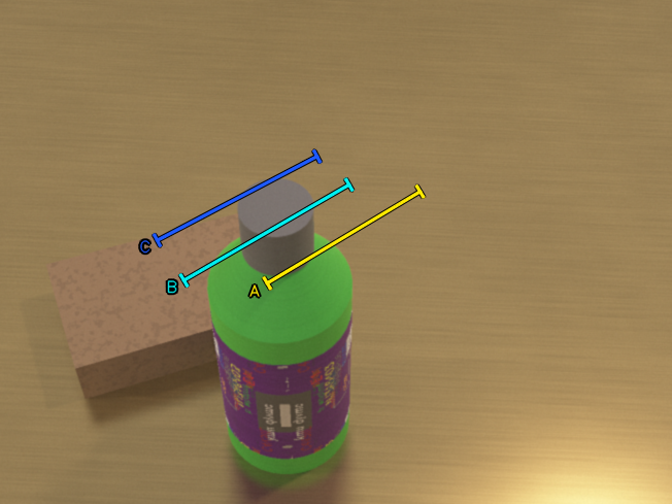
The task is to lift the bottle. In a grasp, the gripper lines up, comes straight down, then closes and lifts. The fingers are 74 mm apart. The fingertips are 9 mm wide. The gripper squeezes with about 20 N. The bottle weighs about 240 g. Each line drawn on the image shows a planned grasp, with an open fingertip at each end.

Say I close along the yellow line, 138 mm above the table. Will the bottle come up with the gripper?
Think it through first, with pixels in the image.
Open fingertips: (267, 283) and (420, 191)
Way in: clear.
The fingers overlap it by 19 mm from their tips.
They only catch its edge, so the first finger pushes it aside.
Answer: No.
